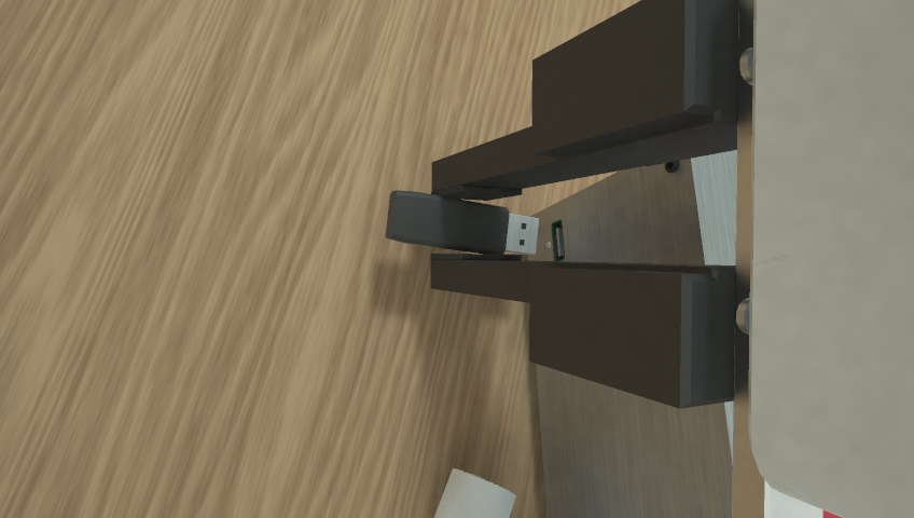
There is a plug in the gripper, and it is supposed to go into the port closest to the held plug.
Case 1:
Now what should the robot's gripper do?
Tilt the plug's tail end 4° down in the image, pivoting on its leading end. Roll it 12° counterclockwise, as seen from its tail end. Shift the plug 0.8 mm down in the image and 3.3 mm toward the camera. Then push it straight in.
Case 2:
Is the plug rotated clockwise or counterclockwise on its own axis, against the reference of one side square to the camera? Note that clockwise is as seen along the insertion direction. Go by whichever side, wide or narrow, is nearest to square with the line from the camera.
Counterclockwise
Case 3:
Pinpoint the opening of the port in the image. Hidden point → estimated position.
[558, 241]
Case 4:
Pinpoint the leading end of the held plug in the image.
[534, 236]
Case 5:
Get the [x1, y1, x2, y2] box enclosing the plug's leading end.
[528, 218, 539, 255]
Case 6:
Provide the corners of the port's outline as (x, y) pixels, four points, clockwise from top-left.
[552, 224], [561, 220], [564, 258], [555, 261]
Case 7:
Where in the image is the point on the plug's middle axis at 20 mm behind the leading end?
[480, 228]
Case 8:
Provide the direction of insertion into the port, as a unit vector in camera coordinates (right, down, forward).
[0.90, 0.05, 0.42]
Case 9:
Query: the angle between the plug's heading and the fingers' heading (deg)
92
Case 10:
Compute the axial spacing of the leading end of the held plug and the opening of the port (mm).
7.2
